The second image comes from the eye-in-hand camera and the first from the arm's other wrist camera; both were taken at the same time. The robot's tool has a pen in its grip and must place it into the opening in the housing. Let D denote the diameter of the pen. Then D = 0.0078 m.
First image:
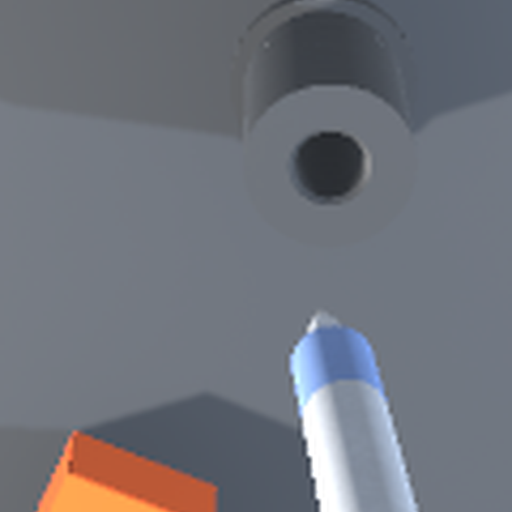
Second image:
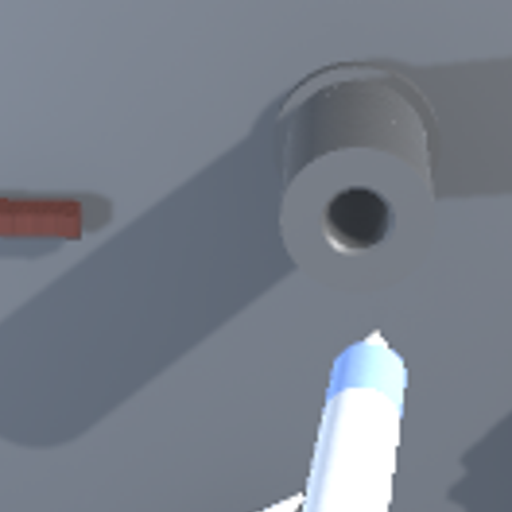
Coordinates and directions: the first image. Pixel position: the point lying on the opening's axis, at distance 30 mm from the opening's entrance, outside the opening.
(337, 258)
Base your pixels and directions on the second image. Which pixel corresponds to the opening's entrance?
(358, 221)
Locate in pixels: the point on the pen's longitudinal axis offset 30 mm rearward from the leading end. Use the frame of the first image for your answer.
(354, 452)
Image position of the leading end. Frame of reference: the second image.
(376, 335)
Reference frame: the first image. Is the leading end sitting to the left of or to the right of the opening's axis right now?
Left
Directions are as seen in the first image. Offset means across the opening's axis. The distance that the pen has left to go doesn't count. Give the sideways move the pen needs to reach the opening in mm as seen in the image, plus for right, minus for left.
+2.2 mm
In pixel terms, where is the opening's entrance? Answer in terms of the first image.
(330, 166)
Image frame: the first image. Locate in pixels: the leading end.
(320, 313)
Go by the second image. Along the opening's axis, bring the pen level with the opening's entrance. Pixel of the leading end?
(371, 210)
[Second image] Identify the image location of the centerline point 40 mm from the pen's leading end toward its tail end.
(347, 496)
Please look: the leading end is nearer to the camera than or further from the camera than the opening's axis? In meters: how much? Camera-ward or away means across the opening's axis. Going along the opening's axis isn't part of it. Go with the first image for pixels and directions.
Further, 0.0007 m
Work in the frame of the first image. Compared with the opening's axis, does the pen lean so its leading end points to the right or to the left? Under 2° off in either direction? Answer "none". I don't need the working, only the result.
Left
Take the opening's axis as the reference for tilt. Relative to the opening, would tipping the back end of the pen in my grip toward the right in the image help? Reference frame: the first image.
No
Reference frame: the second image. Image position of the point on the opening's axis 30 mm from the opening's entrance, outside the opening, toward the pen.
(359, 305)
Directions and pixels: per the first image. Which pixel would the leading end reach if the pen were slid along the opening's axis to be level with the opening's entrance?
(312, 173)
